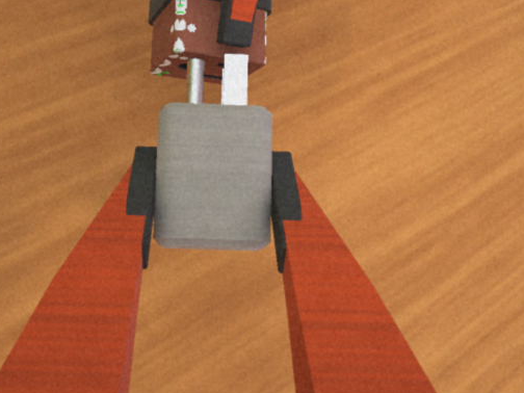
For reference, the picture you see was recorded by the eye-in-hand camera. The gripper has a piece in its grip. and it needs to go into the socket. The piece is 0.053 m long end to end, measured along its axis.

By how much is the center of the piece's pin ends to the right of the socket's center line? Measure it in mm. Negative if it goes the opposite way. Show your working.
Tip at (216, 60), socket at (206, 69)
Gap along the axis ≈ 1.7 mm
Pushed straight in, it lands at (216, 55)
Its miss has a component of 10.1 px to the right
Scale that way ≈ 3.39 px/mm
Offset = 10.1 / 3.39 = 3.0 mm
Answer: +3.0
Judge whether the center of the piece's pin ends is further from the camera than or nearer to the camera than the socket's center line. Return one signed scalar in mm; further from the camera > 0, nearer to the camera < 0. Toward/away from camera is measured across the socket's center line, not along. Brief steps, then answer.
Tip at (216, 60), socket at (206, 69)
Gap along the axis ≈ 1.7 mm
Pushed straight in, it lands at (216, 55)
Its miss has a component of 14.9 px nearer to the camera
Scale that way ≈ 1.06 px/mm
Offset = 14.9 / 1.06 = 14.1 mm
Answer: -14.1
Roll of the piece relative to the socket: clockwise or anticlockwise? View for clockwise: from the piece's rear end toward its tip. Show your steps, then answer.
Across its tip, its midline runs from (187, 59) to (245, 62)
Matched to the socket, that would run from (189, 56) to (242, 65)
So it's rolled about 20° anticlockwise
Answer: Anticlockwise
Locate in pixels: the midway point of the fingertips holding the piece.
(213, 160)
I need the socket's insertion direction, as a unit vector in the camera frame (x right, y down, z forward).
[0.03, -0.98, 0.18]
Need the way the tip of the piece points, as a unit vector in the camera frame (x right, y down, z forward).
[0.03, -0.98, 0.19]
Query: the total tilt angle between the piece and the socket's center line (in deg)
1°
